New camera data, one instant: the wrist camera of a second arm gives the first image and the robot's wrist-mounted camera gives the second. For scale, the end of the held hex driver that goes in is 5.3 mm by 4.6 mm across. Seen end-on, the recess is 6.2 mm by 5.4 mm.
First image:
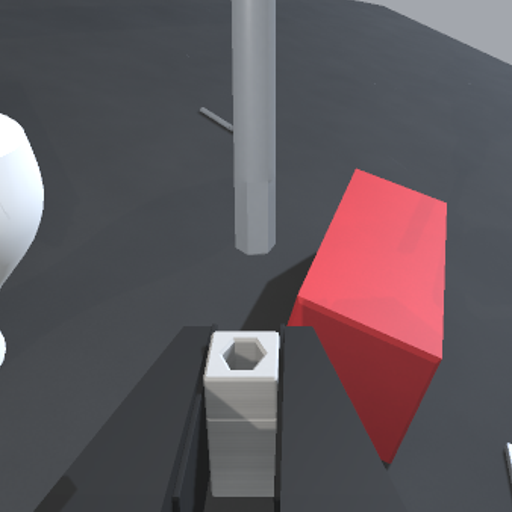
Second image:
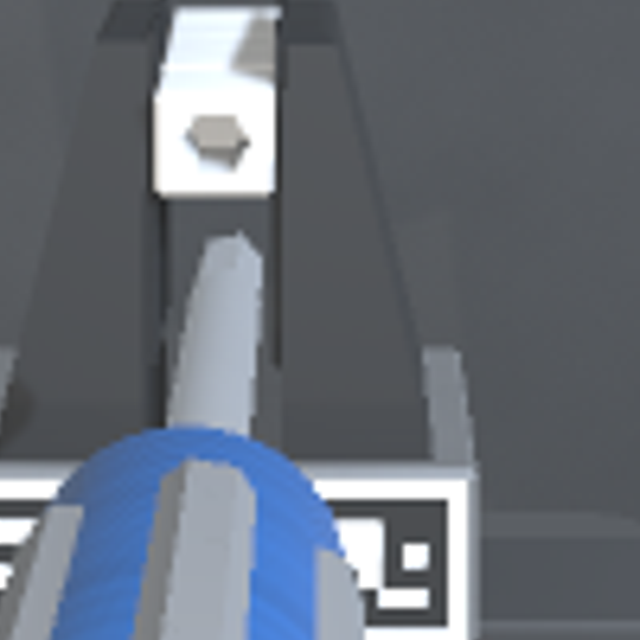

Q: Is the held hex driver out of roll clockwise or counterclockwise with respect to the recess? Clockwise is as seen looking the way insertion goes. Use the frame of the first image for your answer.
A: Counterclockwise
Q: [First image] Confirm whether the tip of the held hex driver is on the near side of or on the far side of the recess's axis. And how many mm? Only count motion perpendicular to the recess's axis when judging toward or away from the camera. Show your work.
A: The first image: leading end at (255,247), recess at (243,353)
The second image: leading end at (230,264), recess at (213,146)
Let g be the gap along the axis, d the offset away from the first image's camera, and s the offset to the right in the first image
s ≈ 2.2 mm
In the first image it looks 12.5 mm out along the axis: 0.72 g + 0.7 d - 0.01 s = 12.5
In the second image it looks 9.0 mm out along the axis: 0.38 g - 0.9 d - 0.22 s = 9.0
Solving: g = 19.6 mm, d = -2.3 mm
Answer: Near side, 2.3 mm
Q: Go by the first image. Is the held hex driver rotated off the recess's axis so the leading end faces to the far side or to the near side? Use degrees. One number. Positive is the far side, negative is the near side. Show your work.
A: If it were straight, the held hex driver would be seen about 56° from end-on
It's seen about 64° from end-on
Its rear end leans 64 - 56 = 8° to the far side, so its leading end points to the near side
Answer: -8
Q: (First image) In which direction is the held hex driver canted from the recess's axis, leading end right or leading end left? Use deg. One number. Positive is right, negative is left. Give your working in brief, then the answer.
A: Leading end at (255,247)
20 mm back along its center line: (254,99)
If it were straight, that would be at (251,105)
The difference has a component of 3.3 px right
At about 8.22 px/mm, that's 3.3 / 8.22 = 0.4 mm
Its rear end leans asin(0.4 / 20) = 1° that way, so its leading end points left
Answer: -1
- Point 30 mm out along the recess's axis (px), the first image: (235,170)
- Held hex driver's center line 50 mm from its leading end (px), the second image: (195,521)
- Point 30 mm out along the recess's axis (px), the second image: (191,297)
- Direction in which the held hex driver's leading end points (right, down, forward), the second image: [-0.03, -0.06, 1.00]
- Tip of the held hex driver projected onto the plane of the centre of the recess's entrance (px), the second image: (241,168)
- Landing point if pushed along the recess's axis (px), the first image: (258,364)
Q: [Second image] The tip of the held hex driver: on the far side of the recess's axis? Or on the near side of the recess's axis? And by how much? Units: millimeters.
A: Far side, 1.8 mm
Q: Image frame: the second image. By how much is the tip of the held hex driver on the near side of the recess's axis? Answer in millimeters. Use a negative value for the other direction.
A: -1.8
